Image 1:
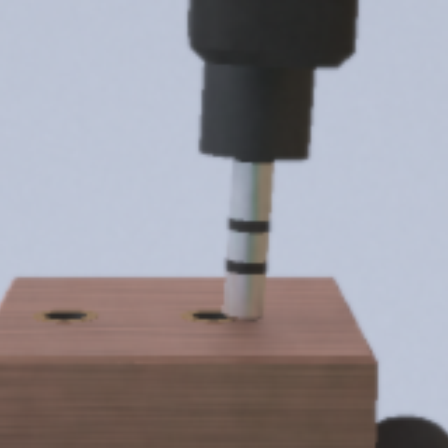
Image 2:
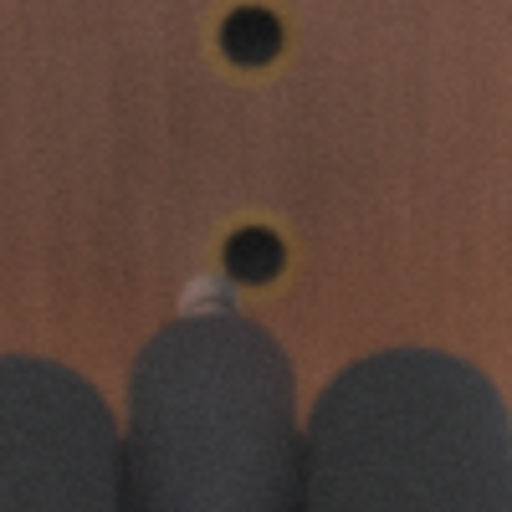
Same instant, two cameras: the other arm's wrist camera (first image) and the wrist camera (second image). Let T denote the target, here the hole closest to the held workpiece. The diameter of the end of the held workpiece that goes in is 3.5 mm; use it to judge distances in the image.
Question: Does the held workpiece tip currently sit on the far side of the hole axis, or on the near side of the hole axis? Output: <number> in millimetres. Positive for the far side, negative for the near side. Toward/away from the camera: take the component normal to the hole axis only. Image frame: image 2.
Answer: +2
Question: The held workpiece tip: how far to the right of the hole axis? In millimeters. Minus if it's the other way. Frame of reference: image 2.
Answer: -3
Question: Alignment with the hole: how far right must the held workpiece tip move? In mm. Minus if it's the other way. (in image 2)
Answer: +3
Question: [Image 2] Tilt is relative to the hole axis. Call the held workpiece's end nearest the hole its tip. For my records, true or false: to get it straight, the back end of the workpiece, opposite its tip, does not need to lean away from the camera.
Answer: True
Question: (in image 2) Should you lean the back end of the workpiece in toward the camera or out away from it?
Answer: toward
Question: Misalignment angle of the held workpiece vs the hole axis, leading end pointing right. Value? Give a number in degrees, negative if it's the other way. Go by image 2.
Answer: 0
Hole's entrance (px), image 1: (213, 316)
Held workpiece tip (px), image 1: (242, 319)
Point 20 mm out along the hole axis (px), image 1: (214, 81)
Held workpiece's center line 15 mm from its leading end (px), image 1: (254, 142)
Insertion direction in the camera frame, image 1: [0.00, 0.96, 0.27]
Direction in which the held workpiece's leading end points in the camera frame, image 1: [-0.05, 0.96, 0.27]
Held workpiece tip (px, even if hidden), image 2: (210, 298)
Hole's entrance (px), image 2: (254, 255)
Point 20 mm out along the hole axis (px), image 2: (261, 368)
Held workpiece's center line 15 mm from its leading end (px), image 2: (212, 398)
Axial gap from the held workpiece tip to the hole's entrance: 0 mm
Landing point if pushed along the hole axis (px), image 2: (210, 297)
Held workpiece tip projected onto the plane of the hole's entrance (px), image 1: (242, 322)
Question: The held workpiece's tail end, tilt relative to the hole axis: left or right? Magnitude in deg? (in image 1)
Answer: 3° right
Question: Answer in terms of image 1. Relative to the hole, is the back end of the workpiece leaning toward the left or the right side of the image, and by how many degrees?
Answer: Toward the right side, 3 degrees
